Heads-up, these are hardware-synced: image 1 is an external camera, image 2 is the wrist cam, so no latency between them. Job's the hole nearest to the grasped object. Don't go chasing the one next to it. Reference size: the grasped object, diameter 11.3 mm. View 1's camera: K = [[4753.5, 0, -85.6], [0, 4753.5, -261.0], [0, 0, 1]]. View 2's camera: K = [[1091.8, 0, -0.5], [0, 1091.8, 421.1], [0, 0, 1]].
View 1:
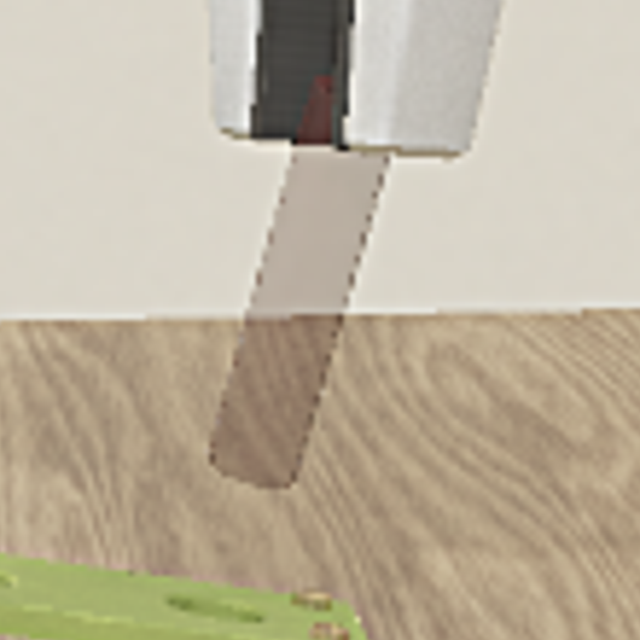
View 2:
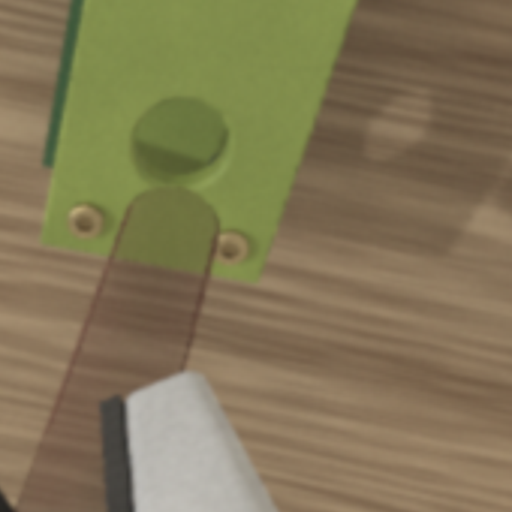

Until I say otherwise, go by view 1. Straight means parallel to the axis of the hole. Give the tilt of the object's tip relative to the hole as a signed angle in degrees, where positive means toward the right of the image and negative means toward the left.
-7°
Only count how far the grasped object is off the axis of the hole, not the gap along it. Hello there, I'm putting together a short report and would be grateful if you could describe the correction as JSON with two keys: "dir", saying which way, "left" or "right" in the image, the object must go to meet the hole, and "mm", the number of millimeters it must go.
{"dir": "left", "mm": 1}
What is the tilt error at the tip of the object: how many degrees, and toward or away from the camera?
8° away from the camera
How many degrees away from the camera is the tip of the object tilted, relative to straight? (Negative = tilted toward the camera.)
8°
